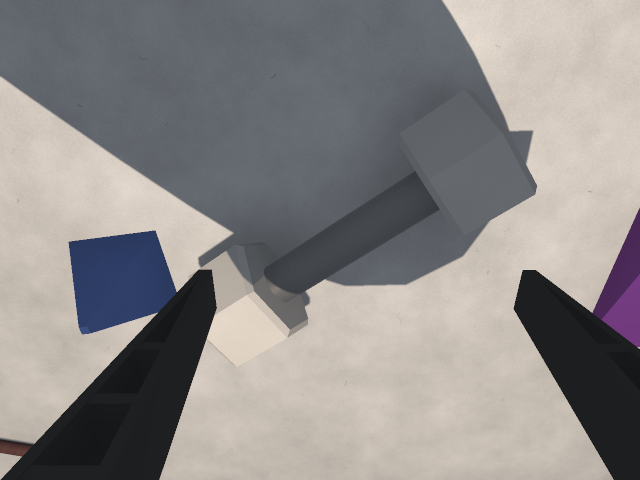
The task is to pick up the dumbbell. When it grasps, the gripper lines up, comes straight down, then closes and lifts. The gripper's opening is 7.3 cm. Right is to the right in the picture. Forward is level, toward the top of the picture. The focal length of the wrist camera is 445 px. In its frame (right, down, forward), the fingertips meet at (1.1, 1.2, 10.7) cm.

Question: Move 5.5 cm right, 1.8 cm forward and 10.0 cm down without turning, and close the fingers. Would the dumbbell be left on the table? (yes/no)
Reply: yes

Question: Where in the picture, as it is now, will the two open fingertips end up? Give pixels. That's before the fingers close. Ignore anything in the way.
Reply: (391, 124) and (565, 124)

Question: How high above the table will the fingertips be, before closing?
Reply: 5.8 cm

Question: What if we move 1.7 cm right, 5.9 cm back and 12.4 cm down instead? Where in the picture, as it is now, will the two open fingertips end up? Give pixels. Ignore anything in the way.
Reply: (306, 255) and (439, 255)

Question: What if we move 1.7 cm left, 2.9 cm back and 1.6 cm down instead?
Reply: (179, 340) and (420, 341)

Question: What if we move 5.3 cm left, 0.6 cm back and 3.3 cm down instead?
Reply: (70, 245) and (302, 246)

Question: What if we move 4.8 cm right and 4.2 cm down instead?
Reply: (389, 218) and (615, 218)

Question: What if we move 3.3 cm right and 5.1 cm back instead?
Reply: (344, 435) and (595, 437)

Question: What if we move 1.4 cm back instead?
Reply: (220, 334) and (507, 335)
